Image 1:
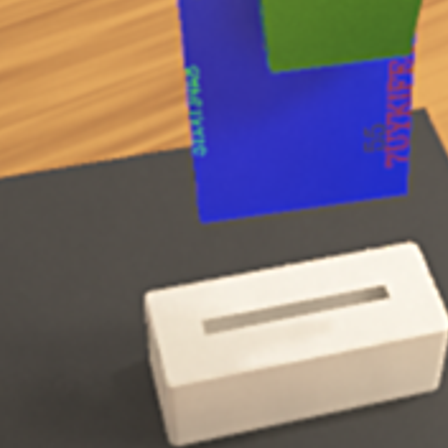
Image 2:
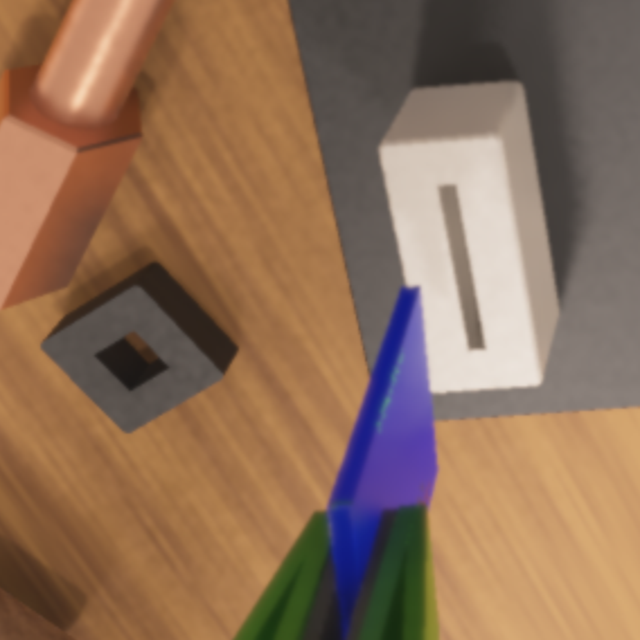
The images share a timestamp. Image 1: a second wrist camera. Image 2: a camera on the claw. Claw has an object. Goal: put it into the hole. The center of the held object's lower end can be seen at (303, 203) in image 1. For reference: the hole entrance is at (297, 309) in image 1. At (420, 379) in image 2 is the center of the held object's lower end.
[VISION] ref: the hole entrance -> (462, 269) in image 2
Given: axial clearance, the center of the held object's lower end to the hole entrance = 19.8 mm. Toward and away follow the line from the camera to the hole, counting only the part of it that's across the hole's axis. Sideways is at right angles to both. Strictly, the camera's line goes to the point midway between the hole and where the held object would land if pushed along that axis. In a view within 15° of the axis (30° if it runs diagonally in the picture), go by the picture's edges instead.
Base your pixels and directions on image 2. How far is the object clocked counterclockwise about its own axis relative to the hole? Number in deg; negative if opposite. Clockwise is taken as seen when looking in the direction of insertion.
-5
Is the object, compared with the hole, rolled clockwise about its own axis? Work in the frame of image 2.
yes
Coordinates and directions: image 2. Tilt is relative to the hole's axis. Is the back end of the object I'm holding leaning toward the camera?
Yes.
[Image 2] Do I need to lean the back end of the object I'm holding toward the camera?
No.
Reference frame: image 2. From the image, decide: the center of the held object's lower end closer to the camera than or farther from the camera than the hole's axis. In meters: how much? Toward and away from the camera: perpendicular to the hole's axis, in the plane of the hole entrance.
farther, 0.0001 m
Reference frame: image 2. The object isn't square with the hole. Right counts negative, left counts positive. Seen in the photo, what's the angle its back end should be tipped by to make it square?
4°
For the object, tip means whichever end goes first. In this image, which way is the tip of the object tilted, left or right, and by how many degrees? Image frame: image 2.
Left, 4 degrees
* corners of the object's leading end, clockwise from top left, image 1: (198, 212), (402, 183), (406, 195), (200, 224)
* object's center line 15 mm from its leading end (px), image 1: (301, 101)
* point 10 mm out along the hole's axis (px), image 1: (299, 258)
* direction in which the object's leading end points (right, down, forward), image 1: [0.00, 0.72, 0.70]
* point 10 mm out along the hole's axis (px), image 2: (442, 321)
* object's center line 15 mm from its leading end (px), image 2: (392, 478)
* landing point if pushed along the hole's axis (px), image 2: (462, 270)
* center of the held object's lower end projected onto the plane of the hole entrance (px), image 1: (298, 308)
